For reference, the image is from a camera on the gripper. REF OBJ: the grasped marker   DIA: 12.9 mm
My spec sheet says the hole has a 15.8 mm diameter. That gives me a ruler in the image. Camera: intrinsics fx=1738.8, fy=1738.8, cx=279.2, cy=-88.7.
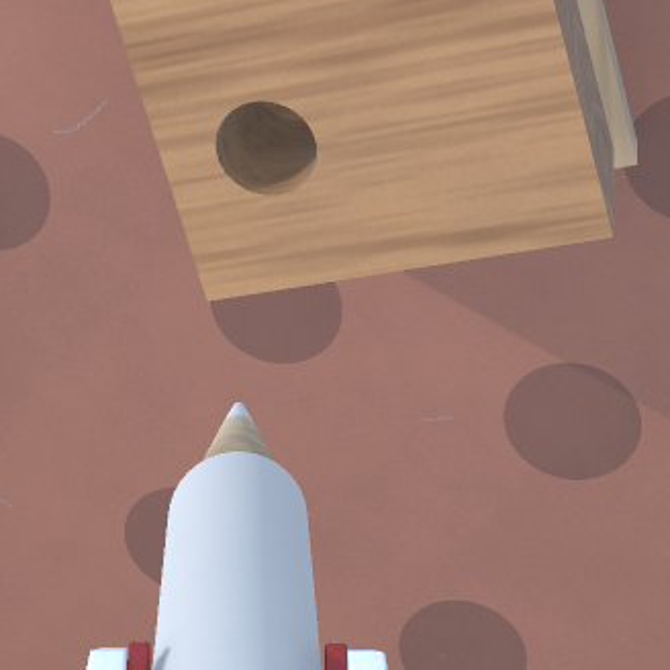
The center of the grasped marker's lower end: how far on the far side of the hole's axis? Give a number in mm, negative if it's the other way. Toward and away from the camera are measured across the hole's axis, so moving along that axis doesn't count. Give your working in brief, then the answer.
Leading end at (238, 408), hole at (266, 148)
Gap along the axis ≈ 75.3 mm
Pushed straight in, it lands at (341, 117)
Its miss has a component of 56.8 px closer to the camera
Scale that way ≈ 5.89 px/mm
Offset = 56.8 / 5.89 = 9.6 mm
Answer: -9.6

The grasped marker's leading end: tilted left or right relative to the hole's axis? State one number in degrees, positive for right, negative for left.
-6

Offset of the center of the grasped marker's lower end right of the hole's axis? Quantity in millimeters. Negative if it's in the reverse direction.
+8.9

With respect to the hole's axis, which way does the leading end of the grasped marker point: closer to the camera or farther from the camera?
Farther
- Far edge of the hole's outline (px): (249, 190)
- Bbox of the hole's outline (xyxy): [215, 101, 316, 195]
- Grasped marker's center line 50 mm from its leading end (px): (237, 621)
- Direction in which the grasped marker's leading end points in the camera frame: [-0.02, -0.06, 1.00]
